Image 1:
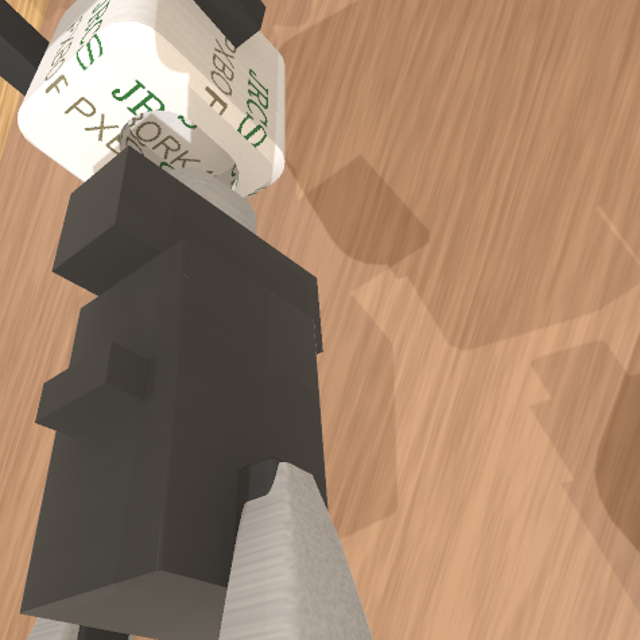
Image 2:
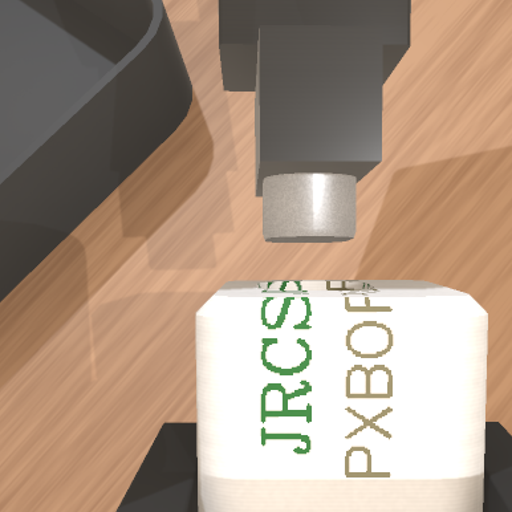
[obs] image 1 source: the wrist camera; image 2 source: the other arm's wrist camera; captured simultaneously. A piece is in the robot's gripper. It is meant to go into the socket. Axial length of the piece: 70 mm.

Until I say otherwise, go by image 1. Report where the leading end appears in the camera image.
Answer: [205, 204]
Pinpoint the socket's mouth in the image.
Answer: [180, 161]
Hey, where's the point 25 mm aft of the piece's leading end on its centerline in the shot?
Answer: [198, 312]
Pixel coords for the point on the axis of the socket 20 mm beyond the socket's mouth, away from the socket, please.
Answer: [167, 236]
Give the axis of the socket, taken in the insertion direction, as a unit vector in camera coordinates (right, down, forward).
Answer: [0.03, -0.74, 0.68]
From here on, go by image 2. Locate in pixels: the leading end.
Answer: [308, 239]
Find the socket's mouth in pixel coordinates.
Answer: [313, 285]
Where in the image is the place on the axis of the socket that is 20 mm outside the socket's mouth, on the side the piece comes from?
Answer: [313, 145]
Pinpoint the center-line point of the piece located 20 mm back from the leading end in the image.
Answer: [307, 107]
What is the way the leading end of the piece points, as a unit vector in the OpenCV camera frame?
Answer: [0.00, 1.00, 0.07]
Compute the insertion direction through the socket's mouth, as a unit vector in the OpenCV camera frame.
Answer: [0.00, 0.99, 0.12]
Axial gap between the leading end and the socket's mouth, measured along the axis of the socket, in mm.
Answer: 6.6 mm
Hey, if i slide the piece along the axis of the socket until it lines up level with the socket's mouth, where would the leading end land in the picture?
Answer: [307, 282]
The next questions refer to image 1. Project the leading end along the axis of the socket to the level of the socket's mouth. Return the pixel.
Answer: [207, 181]
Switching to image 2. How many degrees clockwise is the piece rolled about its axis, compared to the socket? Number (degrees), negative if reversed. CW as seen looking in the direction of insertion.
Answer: -2
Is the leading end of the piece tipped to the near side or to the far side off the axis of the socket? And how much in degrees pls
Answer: 3° to the near side
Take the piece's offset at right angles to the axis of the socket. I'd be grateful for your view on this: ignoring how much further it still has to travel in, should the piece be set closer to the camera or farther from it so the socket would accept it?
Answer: closer
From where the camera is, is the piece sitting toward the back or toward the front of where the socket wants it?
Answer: back
